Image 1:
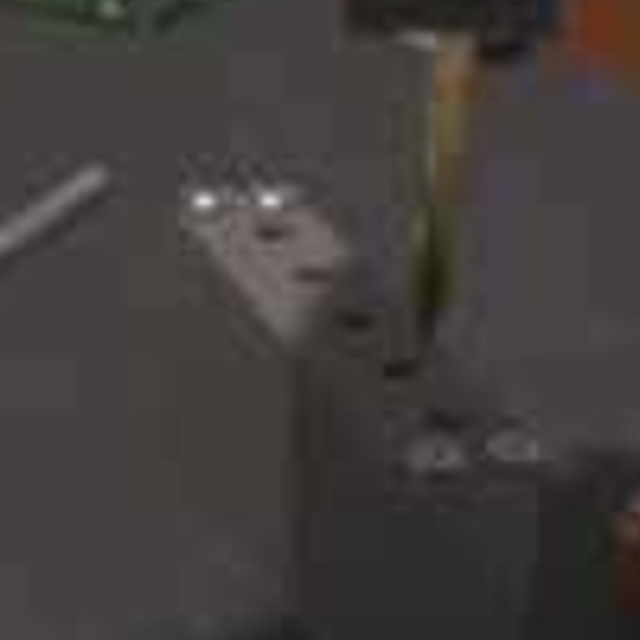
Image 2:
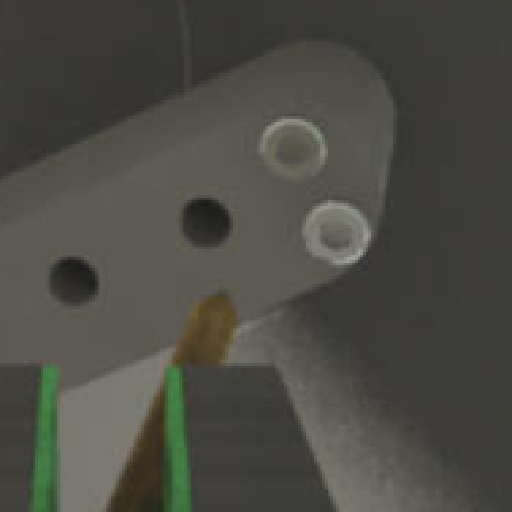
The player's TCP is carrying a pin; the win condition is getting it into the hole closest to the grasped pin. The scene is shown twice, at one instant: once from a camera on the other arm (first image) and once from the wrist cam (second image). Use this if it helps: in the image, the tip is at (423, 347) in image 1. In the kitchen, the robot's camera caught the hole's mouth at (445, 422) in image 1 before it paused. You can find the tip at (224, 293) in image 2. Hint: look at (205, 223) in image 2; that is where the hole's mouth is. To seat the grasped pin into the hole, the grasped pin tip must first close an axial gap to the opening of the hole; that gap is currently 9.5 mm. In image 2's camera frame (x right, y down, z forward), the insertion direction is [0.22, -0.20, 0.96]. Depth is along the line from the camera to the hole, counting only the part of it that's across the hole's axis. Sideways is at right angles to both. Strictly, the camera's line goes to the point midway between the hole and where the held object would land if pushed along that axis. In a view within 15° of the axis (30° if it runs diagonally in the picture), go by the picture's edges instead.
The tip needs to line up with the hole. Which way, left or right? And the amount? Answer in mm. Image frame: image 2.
left, 4.1 mm
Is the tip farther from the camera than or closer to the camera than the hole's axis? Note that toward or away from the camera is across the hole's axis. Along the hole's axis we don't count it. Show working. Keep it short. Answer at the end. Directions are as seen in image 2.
Image 2: tip at (224, 293), hole at (205, 223)
Image 1: tip at (423, 347), hole at (445, 422)
Let g be the gap along the axis, d the offset away from image 2's camera, and s the offset to the right in image 2
s ≈ 4.1 mm
In image 2 it looks 4.7 mm out along the axis: 0.36 g + 0.93 d - 0.04 s = 4.7
In image 1 it looks 7.5 mm out along the axis: 0.92 g + 0.17 d - 0.36 s = 7.5
Solving: g = 9.5 mm, d = 1.6 mm
So: farther
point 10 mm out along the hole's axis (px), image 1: (455, 335)
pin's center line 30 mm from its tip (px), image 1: (451, 75)
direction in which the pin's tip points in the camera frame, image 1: [-0.13, 0.95, 0.27]
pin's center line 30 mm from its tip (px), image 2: (160, 454)
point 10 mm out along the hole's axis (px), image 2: (187, 260)
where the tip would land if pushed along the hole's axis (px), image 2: (240, 255)
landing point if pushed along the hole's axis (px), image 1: (414, 430)
